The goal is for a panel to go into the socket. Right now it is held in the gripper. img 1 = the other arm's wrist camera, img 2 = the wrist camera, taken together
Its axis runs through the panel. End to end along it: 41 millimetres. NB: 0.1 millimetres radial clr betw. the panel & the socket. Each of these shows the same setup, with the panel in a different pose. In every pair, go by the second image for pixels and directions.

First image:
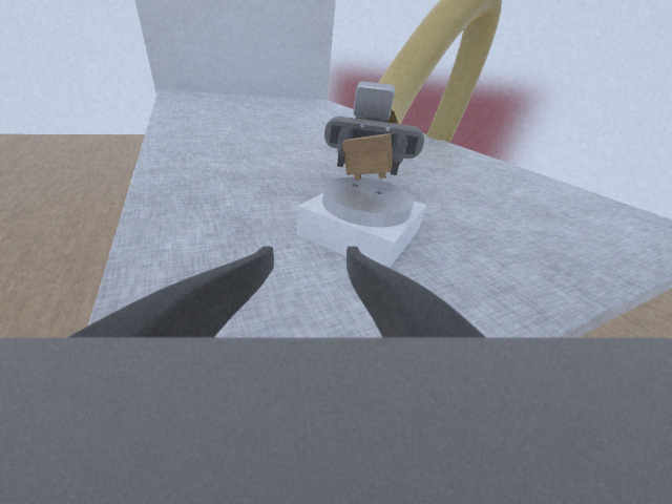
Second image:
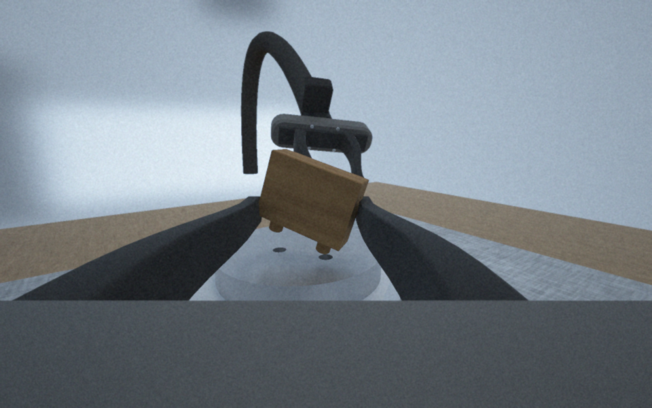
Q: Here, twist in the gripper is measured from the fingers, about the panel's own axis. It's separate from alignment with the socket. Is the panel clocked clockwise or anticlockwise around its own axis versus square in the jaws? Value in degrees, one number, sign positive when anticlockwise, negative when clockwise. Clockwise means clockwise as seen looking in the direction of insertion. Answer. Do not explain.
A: -21
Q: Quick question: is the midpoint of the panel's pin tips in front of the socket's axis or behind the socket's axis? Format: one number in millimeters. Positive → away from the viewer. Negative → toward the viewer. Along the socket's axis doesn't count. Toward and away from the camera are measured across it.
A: -5.5
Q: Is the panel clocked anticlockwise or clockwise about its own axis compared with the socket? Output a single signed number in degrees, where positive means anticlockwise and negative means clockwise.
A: +2
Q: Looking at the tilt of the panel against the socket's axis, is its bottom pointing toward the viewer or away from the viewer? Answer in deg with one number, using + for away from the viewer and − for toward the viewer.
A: +7
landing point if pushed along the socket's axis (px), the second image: [298, 257]

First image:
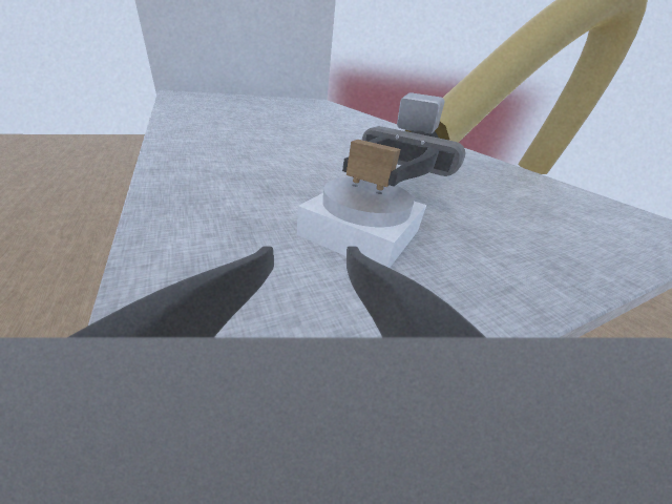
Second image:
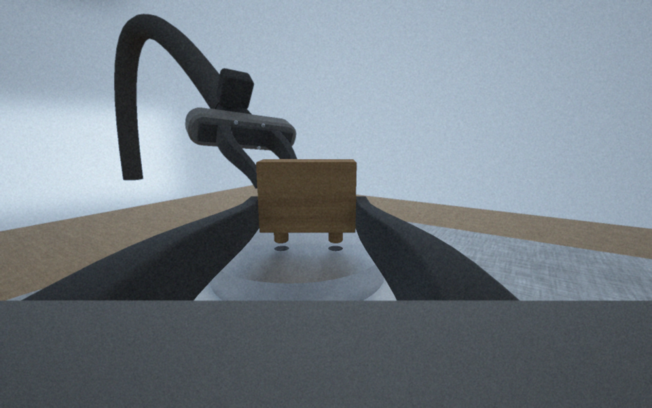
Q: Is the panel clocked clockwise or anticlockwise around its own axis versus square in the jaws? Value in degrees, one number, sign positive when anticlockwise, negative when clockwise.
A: 0
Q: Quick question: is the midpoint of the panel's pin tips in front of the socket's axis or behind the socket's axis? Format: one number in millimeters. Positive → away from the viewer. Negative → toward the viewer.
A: 0.0
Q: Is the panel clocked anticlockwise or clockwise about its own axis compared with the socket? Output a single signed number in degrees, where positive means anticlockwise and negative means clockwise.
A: 0
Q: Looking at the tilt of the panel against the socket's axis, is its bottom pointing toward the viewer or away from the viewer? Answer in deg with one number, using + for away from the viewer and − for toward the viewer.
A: 0
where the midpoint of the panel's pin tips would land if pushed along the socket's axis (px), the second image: [308, 248]

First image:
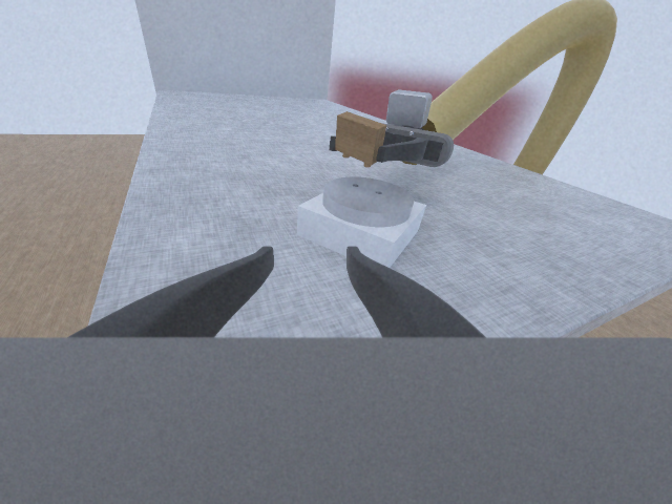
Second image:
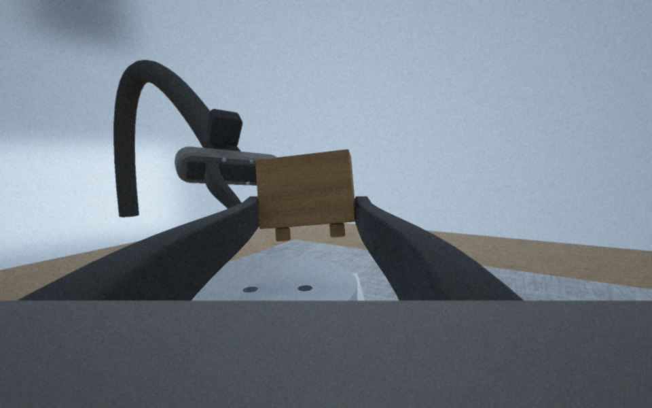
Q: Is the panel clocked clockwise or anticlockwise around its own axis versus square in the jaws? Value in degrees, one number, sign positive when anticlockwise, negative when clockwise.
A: -9
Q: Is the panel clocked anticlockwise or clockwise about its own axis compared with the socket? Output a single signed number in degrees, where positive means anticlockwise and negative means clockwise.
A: -9
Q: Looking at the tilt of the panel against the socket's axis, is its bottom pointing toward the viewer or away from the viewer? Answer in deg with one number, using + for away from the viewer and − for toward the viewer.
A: -12
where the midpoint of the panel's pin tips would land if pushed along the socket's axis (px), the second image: [311, 287]

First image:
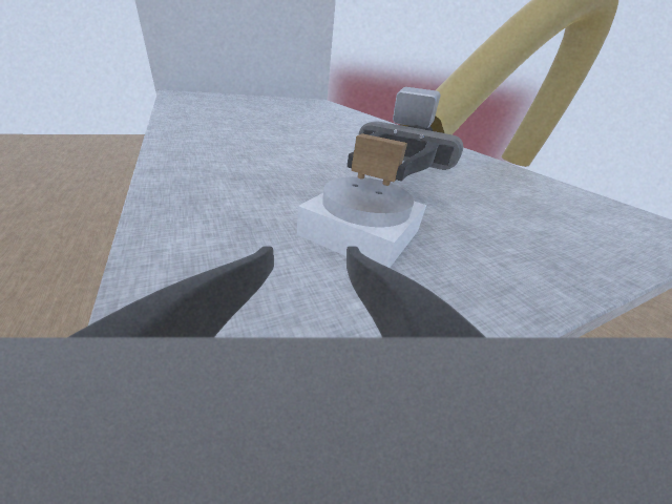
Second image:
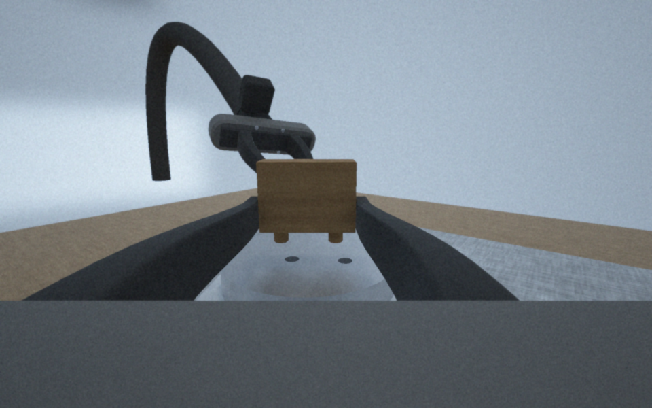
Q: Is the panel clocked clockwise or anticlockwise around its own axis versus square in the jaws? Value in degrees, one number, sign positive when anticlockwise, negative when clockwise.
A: 0
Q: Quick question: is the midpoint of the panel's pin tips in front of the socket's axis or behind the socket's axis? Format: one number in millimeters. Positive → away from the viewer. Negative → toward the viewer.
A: +0.4
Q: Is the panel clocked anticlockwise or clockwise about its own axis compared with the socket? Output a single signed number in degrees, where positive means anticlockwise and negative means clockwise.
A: +4
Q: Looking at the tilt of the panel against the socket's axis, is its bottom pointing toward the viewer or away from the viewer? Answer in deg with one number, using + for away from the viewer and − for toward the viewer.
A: 0
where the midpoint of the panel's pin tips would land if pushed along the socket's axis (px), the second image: [308, 259]

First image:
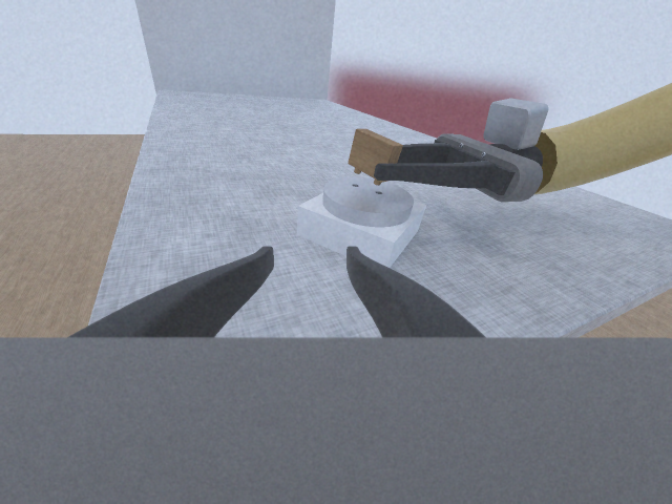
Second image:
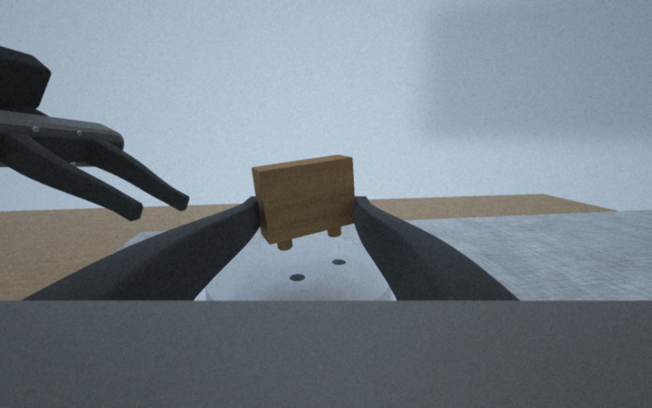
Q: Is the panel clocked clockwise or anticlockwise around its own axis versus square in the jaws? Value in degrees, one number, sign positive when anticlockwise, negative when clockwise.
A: +26
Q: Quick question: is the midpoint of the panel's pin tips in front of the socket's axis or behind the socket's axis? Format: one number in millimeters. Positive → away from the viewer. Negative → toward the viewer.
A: +4.9
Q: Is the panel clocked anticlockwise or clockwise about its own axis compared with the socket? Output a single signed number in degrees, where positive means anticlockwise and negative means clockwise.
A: -16
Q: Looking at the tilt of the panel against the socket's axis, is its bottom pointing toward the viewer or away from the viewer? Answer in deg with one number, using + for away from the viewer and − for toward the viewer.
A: +4
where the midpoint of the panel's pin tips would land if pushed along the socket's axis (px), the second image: [311, 265]

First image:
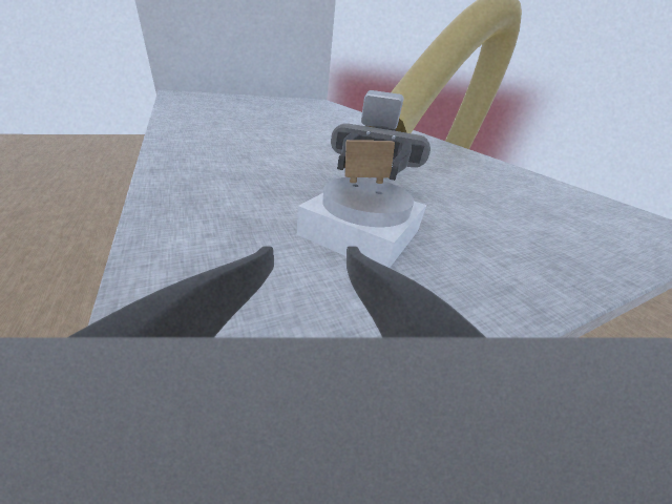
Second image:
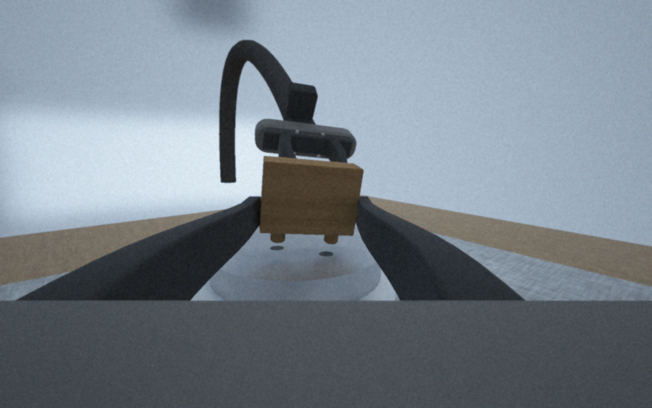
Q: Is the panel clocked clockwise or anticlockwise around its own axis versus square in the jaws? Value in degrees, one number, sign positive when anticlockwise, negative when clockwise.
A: +12
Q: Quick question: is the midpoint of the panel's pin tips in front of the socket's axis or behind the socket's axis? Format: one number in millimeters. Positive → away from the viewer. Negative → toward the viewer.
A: -2.0
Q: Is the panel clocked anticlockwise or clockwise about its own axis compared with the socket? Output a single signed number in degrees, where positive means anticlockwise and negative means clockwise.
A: +30
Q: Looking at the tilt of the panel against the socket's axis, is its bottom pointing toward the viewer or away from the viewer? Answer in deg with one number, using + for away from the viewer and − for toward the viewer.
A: +7
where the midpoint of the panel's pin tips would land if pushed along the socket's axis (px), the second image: [304, 252]
